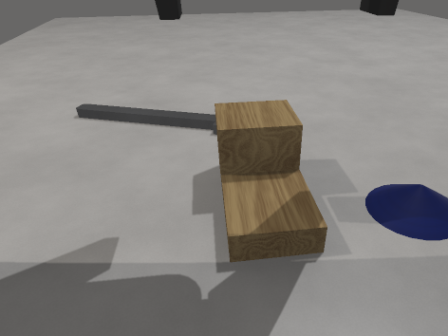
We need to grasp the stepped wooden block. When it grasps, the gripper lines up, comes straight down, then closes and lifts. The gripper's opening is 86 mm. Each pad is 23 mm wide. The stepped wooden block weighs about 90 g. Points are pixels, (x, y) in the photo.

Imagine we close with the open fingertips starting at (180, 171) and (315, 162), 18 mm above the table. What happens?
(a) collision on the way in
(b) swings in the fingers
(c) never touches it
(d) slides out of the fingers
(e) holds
e
